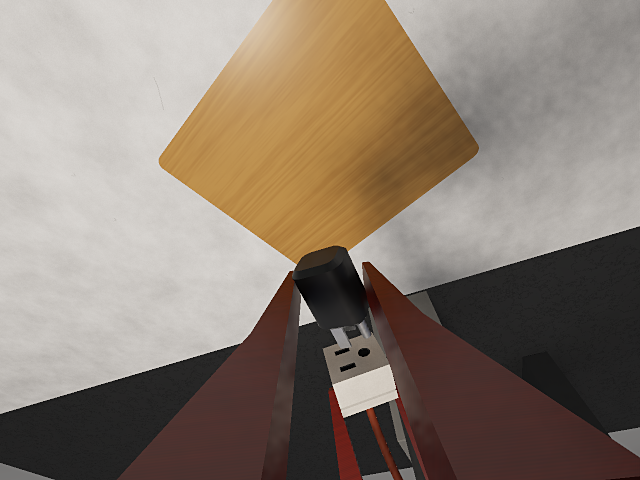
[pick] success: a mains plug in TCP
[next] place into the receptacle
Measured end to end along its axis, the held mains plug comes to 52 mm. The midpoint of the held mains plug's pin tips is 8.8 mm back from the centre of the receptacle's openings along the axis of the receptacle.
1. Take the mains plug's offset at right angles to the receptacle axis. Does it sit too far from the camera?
Yes.
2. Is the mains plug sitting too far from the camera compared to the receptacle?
Yes
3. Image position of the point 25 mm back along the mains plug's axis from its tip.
(338, 301)
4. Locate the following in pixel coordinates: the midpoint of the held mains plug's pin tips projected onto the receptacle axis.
(350, 342)
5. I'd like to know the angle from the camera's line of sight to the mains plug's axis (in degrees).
52
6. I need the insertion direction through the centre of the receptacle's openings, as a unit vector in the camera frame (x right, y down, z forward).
[0.26, 0.91, 0.31]
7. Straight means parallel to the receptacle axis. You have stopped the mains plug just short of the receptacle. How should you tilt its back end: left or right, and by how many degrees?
Right, 10°
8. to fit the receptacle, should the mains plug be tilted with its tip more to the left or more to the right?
left
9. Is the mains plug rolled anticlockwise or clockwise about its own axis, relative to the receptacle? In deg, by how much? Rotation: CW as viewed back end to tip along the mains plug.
27° clockwise
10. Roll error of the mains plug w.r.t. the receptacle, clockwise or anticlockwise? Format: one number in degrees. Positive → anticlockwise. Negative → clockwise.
-27
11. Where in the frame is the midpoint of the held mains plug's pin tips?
(357, 337)
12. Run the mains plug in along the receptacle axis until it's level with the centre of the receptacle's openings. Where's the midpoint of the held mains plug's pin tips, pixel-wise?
(360, 350)
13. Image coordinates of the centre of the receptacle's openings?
(353, 355)
